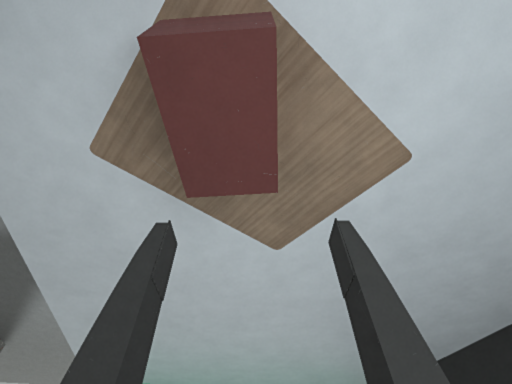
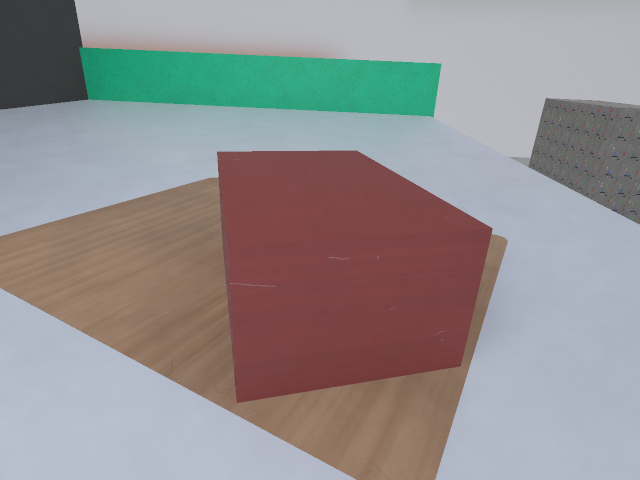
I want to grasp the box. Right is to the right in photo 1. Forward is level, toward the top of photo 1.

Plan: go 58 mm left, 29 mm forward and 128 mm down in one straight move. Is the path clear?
Yes.
